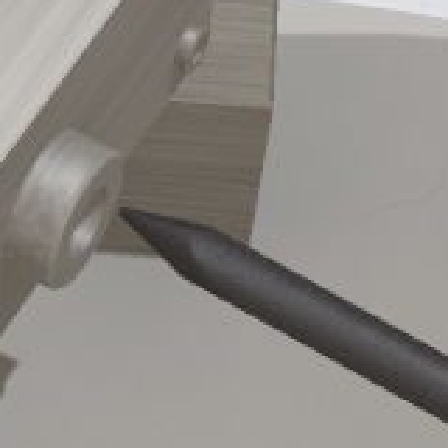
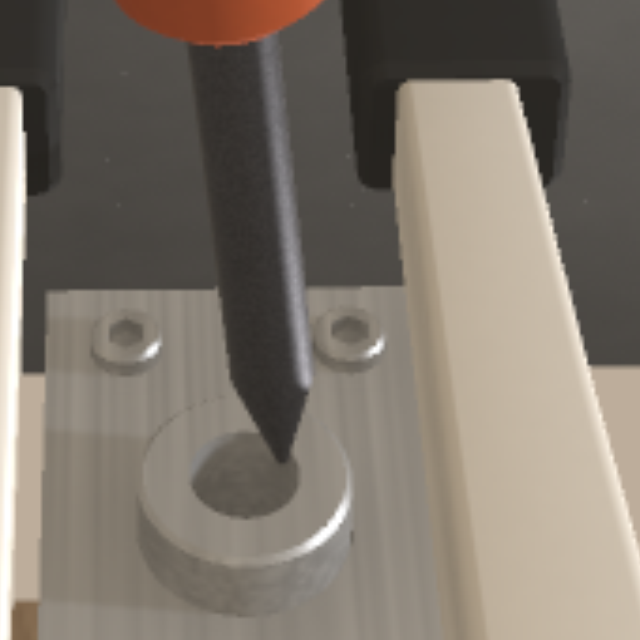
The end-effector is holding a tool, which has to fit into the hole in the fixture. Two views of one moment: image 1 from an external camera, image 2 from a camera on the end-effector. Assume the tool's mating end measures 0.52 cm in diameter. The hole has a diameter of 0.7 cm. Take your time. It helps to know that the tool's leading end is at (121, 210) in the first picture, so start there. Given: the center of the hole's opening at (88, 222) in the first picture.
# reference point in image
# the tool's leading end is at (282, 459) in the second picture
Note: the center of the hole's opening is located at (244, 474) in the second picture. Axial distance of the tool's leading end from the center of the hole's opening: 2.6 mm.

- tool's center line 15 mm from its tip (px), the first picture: (268, 291)
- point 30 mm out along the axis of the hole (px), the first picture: (389, 367)
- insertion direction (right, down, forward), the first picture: [-0.86, -0.46, 0.21]
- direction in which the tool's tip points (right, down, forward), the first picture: [-0.86, -0.50, 0.12]
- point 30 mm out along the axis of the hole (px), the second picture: (248, 112)
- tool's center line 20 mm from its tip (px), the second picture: (254, 223)
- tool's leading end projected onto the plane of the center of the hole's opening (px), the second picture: (281, 487)
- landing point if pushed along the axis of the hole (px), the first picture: (95, 198)
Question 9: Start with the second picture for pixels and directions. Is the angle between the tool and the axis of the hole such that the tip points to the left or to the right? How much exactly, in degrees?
right, 5°
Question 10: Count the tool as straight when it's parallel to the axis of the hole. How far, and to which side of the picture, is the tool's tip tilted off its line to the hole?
5° to the right
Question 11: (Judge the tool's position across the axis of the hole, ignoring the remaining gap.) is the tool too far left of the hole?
no
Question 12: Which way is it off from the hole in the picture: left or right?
Right
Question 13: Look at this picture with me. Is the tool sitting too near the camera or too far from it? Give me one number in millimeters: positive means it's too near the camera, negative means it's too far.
+1.0 mm
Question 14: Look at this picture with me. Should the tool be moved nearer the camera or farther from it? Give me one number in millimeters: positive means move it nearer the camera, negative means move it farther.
-1.0 mm
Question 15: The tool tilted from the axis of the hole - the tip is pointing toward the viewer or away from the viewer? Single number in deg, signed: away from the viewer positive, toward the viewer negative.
0
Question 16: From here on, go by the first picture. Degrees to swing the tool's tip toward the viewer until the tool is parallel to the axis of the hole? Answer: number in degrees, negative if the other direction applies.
-5
